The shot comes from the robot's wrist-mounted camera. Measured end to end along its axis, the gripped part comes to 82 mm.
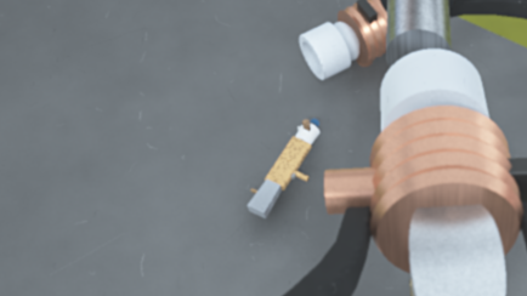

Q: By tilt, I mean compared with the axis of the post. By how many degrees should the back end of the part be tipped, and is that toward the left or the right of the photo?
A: 3°, toward the left.
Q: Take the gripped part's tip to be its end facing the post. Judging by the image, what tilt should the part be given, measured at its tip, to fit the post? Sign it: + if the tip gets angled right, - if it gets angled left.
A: 3°
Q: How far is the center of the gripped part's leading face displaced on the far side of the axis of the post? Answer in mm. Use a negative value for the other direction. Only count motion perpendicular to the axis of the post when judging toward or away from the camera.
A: -1
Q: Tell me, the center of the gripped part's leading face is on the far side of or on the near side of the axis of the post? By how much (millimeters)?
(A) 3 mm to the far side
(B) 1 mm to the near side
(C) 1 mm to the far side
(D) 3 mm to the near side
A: B
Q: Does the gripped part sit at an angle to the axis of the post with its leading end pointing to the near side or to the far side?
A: Far side
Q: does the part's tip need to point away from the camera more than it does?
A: no
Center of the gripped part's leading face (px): (431, 93)
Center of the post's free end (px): (418, 56)
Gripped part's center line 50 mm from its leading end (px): (447, 227)
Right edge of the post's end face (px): (451, 55)
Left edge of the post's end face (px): (385, 56)
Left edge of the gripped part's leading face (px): (380, 95)
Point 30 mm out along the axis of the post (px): (420, 133)
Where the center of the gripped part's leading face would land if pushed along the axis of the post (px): (430, 52)
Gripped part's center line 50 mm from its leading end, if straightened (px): (436, 248)
